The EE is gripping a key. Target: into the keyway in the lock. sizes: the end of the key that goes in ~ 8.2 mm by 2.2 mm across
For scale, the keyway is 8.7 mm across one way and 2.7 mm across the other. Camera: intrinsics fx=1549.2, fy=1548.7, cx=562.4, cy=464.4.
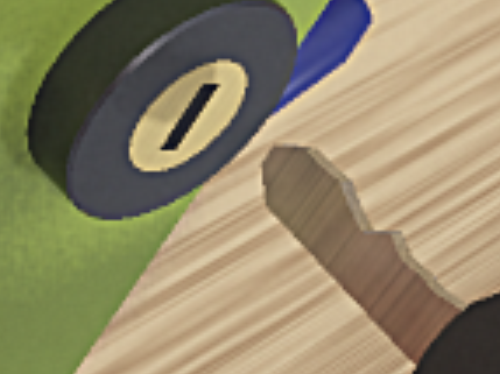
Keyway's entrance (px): (188, 117)
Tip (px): (273, 153)
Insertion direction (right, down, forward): [-0.68, -0.72, 0.15]
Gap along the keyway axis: 7 mm
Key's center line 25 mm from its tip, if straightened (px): (441, 331)
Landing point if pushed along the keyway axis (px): (225, 102)
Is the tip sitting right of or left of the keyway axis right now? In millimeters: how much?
Right, 4 mm
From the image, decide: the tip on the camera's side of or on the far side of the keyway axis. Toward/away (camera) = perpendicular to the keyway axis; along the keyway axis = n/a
Far side
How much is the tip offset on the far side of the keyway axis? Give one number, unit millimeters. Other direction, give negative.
3
